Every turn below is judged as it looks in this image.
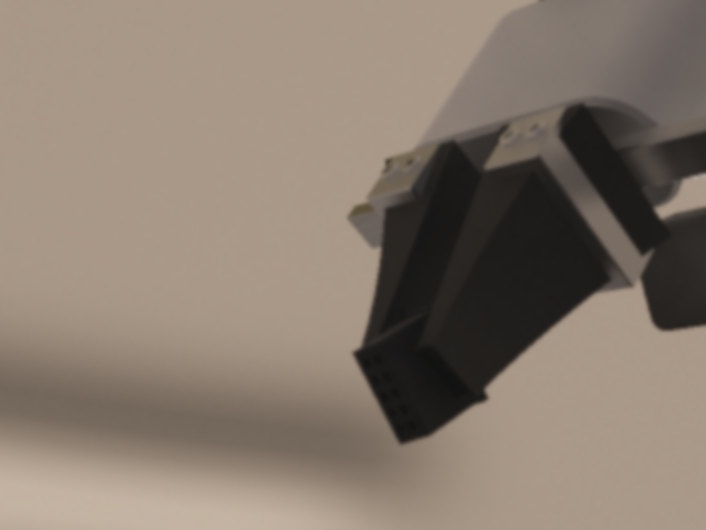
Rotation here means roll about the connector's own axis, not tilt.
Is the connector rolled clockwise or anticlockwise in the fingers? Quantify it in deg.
8° anticlockwise
